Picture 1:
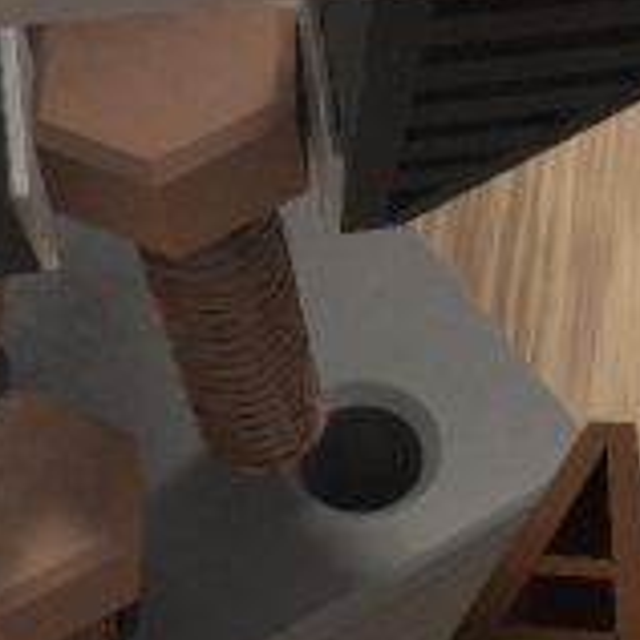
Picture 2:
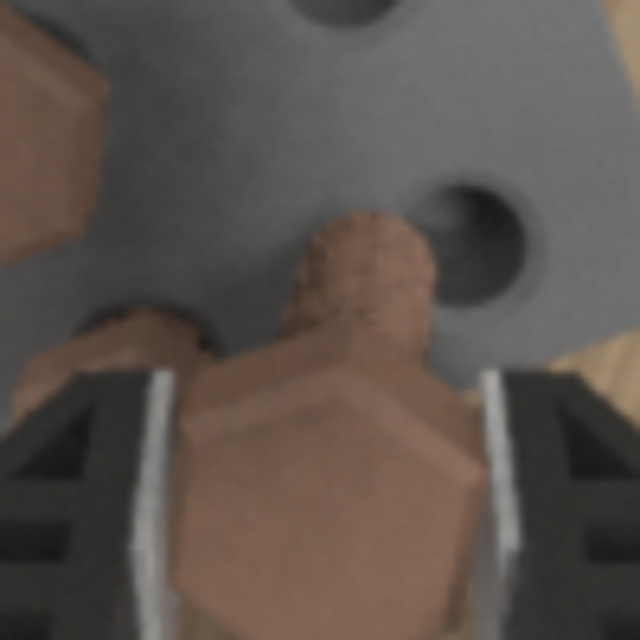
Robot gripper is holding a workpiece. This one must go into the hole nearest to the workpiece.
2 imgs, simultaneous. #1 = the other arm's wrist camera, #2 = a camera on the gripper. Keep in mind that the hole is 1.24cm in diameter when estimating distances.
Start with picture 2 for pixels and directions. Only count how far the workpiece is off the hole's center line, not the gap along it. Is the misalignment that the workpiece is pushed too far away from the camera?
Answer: No
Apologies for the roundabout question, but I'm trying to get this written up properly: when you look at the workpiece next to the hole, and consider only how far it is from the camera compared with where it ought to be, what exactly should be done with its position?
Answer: Move it farther from the camera
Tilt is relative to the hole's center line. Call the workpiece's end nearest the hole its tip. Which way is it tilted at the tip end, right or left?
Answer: right
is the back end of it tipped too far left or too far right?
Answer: left
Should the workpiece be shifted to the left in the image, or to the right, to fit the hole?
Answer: It should be shifted to the right.
